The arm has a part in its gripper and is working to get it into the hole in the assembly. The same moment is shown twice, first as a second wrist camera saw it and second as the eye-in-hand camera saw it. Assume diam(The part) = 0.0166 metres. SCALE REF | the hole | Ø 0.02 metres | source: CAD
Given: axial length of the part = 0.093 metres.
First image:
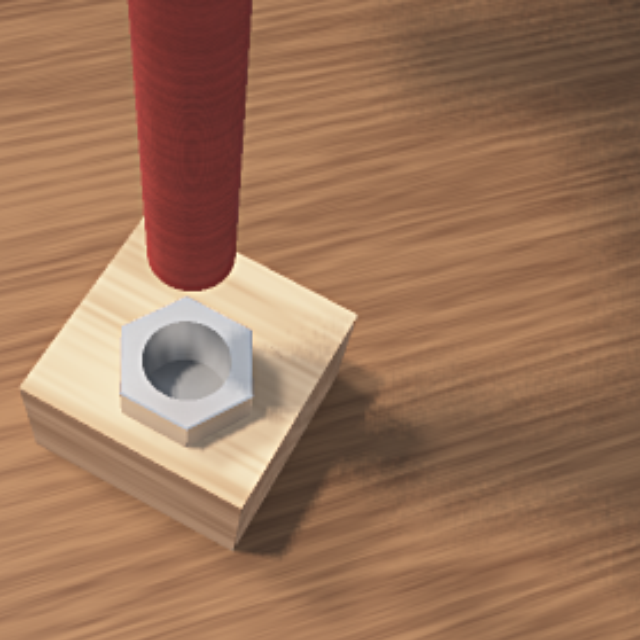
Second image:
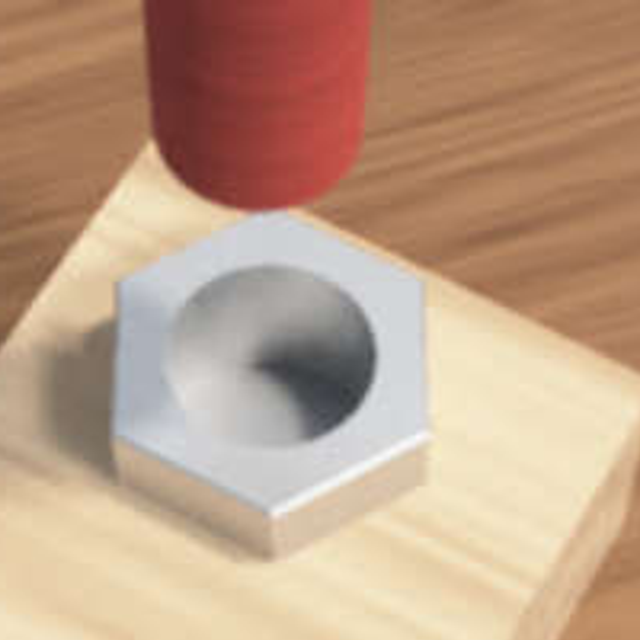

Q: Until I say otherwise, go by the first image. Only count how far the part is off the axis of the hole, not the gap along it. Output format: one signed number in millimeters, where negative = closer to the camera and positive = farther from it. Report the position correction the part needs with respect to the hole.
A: -1.8

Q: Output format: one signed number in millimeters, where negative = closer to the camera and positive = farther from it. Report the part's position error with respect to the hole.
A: 1.8
